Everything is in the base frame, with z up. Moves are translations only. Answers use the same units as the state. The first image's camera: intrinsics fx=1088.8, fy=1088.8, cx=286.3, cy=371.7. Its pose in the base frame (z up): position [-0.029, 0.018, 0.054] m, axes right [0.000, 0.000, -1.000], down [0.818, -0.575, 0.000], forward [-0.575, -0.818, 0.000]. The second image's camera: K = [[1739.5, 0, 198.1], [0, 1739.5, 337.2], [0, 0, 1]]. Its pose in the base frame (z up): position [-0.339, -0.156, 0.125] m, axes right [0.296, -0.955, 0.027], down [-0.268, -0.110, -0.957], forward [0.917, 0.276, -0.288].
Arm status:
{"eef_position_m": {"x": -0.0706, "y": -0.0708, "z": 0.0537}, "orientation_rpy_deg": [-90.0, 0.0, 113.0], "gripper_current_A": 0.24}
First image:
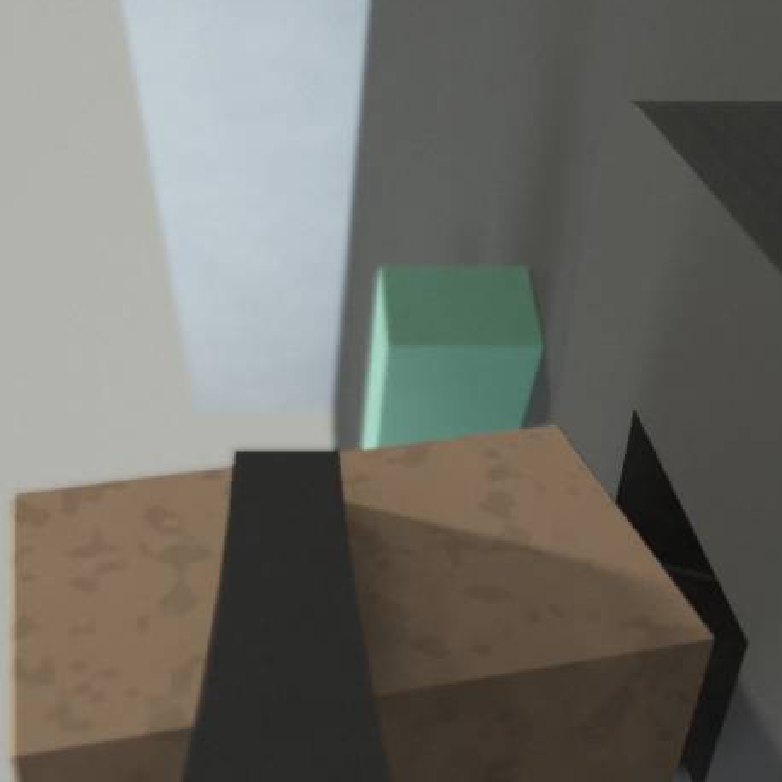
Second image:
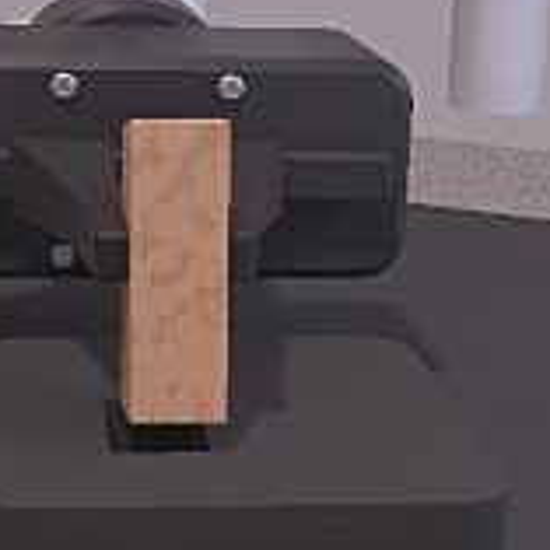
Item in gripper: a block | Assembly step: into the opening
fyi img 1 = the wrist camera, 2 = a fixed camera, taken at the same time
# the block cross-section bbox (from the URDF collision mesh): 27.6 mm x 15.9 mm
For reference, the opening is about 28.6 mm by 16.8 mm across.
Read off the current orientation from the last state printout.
[-90.0, 0.0, 113.0]
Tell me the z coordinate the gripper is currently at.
0.0537
